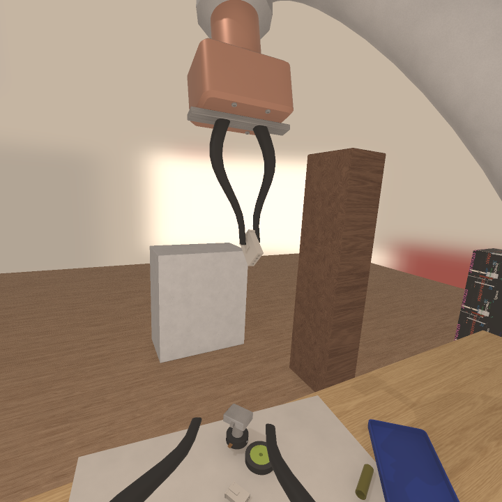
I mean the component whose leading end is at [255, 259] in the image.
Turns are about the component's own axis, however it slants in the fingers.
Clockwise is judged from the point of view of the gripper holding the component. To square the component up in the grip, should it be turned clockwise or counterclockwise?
clockwise
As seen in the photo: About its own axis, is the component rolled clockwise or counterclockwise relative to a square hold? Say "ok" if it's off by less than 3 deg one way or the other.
clockwise
